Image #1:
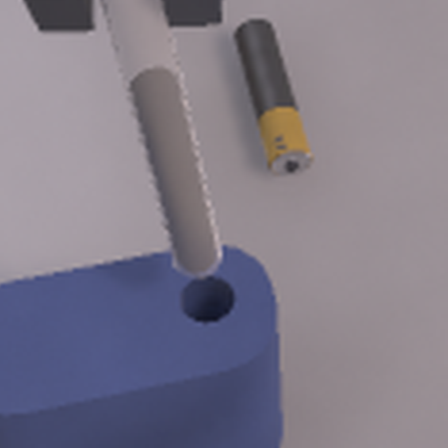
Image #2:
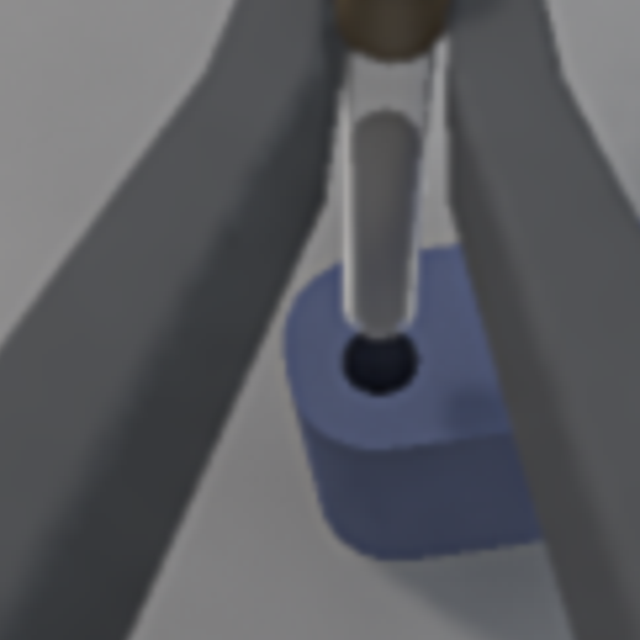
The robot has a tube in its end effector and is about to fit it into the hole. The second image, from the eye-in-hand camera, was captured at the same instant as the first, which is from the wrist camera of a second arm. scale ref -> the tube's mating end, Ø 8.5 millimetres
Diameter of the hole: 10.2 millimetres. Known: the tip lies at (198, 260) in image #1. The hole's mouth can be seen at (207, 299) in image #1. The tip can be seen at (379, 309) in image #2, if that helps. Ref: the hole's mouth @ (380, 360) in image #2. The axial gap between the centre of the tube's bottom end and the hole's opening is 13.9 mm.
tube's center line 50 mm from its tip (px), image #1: (146, 55)
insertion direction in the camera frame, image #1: [-0.04, 0.57, 0.82]
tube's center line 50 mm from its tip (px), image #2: (387, 111)
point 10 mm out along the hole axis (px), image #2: (375, 327)
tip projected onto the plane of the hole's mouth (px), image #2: (385, 356)
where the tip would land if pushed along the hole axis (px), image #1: (203, 302)
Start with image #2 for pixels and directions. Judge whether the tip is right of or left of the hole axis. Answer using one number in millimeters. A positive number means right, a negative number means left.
+0.8
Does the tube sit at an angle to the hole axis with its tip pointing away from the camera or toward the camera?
away
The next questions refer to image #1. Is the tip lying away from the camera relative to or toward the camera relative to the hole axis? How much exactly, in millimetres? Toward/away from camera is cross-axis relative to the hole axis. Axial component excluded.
toward, 0.6 mm
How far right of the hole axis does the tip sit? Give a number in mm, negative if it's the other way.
-0.7
